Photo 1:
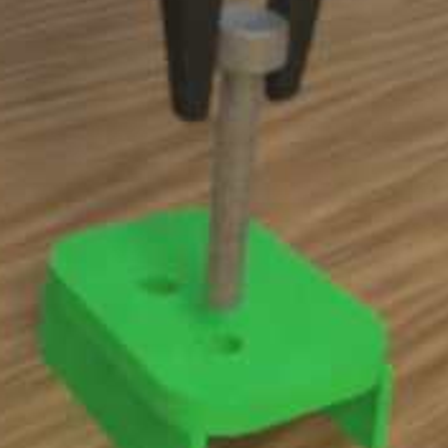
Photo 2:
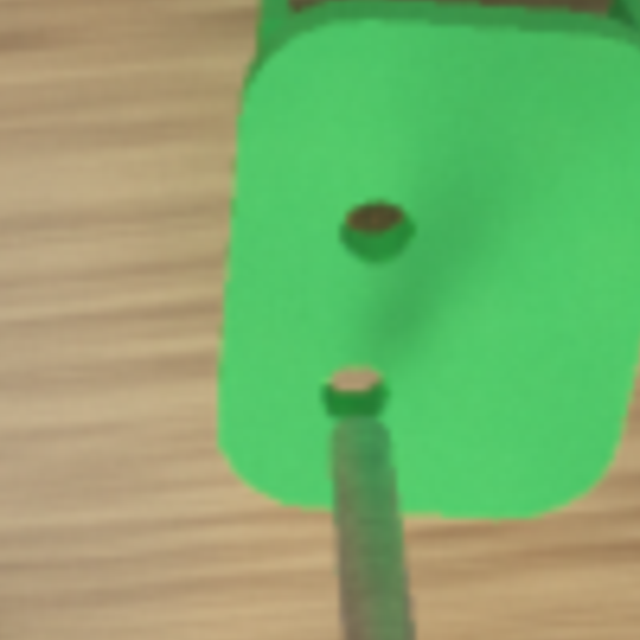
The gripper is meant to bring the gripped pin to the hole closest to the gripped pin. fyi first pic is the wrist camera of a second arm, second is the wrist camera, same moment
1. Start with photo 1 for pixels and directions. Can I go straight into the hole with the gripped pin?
Yes. It's lined up and straight, so push it straight in.
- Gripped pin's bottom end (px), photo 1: (223, 300)
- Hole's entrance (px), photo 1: (219, 341)
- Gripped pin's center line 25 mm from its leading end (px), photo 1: (232, 180)
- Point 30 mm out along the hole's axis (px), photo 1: (231, 199)
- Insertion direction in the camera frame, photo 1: [-0.07, 0.97, 0.24]
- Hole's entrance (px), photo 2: (355, 395)
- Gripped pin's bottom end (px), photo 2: (360, 440)
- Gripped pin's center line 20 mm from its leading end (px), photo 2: (371, 556)
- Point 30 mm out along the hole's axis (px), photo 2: (372, 564)
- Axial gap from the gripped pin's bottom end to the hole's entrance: 9 mm
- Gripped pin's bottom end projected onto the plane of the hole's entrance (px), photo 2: (355, 395)
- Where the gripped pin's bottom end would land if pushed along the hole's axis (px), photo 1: (219, 341)
